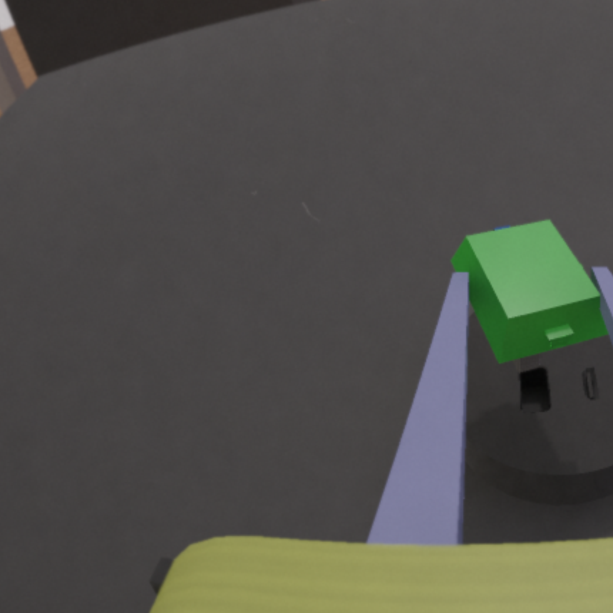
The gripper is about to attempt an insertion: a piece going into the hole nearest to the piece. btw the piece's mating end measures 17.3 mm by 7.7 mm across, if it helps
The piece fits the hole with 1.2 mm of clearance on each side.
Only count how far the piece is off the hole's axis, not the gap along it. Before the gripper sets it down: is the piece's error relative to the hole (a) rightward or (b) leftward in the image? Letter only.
b

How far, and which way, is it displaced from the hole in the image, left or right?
4.4 mm left

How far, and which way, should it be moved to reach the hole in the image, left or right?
4.4 mm right

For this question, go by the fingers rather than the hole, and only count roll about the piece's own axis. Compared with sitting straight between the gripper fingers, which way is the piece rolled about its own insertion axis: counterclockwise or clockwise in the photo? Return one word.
counterclockwise

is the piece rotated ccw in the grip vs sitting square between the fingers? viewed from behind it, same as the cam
yes

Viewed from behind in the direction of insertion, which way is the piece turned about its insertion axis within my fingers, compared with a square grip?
Anticlockwise

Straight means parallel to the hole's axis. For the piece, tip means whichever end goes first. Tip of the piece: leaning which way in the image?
Left

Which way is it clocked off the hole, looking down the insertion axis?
Counterclockwise

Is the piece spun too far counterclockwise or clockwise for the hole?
Counterclockwise
